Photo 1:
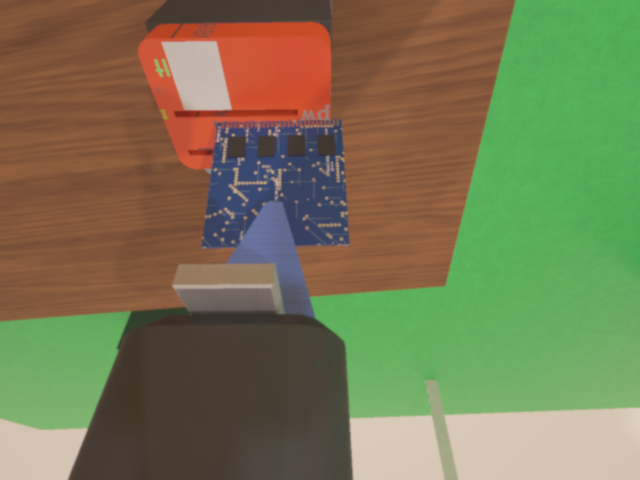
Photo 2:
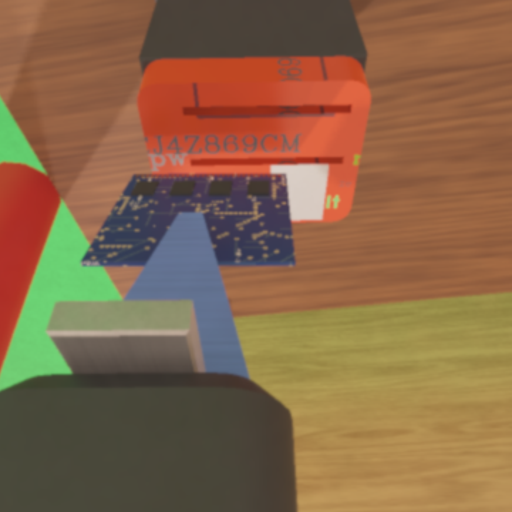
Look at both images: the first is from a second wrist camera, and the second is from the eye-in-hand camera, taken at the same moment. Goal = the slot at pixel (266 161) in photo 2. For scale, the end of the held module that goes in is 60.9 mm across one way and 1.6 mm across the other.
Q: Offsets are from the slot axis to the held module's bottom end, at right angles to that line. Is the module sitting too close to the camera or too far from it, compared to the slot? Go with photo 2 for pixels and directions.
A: Too far

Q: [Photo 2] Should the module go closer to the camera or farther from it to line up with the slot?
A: Closer

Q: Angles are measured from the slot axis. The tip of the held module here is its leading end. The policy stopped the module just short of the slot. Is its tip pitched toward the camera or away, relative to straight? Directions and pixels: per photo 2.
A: Its tip is pitched away from the camera.

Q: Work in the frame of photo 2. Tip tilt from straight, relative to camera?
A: 16.8° away from the camera.

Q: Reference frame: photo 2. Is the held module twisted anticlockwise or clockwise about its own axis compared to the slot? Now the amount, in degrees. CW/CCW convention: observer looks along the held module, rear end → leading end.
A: Clockwise, 0.1°
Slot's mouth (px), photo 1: (236, 113)
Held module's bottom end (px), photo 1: (279, 121)
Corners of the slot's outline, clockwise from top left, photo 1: (173, 110), (297, 109), (298, 116), (175, 117)
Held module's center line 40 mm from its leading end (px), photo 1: (277, 191)
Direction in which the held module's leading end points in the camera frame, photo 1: [-0.02, -0.92, 0.40]
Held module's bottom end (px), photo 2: (210, 175)
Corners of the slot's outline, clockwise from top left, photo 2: (189, 158), (344, 156), (343, 163), (190, 166)
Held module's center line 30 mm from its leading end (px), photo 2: (201, 208)
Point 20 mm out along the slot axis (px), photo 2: (267, 193)
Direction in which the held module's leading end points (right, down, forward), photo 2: [0.01, -0.54, 0.84]
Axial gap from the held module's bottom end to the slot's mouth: 8.4 mm
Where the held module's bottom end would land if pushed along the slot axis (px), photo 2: (211, 162)
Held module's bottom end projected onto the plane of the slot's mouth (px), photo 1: (281, 113)

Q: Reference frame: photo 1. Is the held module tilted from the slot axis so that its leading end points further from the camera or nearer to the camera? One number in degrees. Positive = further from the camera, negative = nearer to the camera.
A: -15.6
